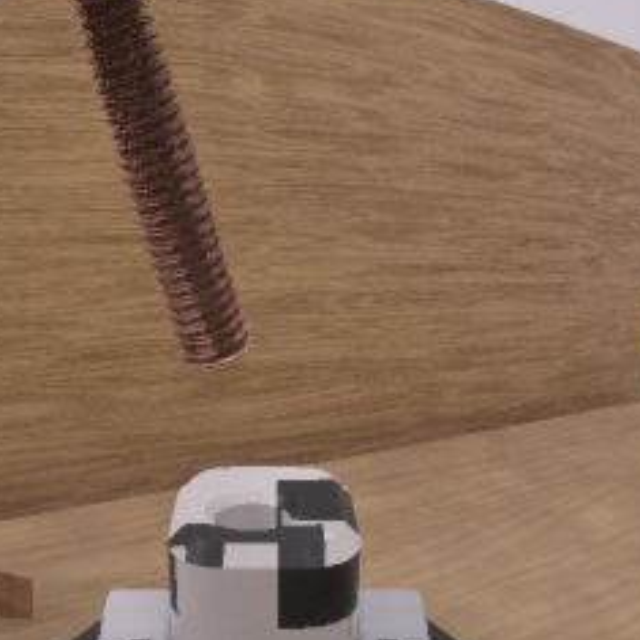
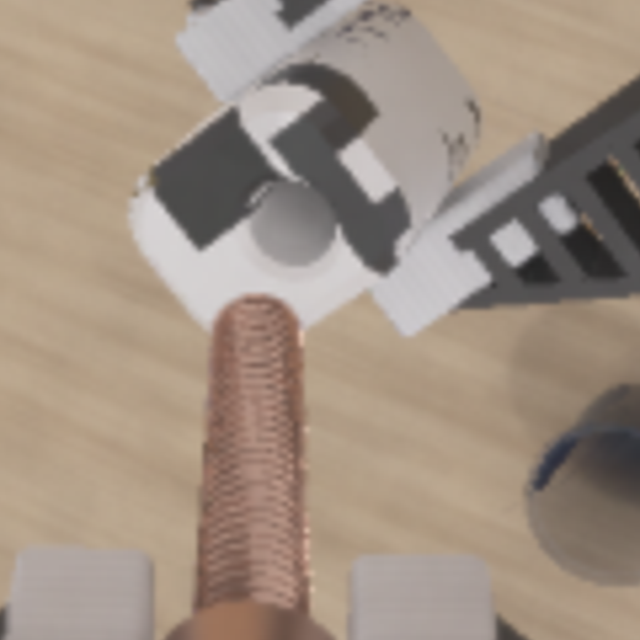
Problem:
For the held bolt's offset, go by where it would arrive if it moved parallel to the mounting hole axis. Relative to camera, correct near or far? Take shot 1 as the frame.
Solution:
Far

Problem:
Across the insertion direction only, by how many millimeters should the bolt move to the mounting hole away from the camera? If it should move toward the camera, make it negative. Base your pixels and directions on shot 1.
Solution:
+1 mm

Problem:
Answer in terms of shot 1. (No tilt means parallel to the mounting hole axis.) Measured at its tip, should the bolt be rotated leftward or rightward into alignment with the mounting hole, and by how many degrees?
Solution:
Leftward, 15°

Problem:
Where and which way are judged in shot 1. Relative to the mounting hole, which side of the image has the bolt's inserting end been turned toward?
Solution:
Right

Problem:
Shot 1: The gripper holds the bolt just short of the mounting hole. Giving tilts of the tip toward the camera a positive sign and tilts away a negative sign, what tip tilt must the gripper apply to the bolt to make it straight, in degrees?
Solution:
+12°

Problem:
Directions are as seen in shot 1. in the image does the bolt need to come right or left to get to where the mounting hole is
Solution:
right

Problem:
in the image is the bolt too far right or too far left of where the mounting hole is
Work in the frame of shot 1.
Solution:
too far left
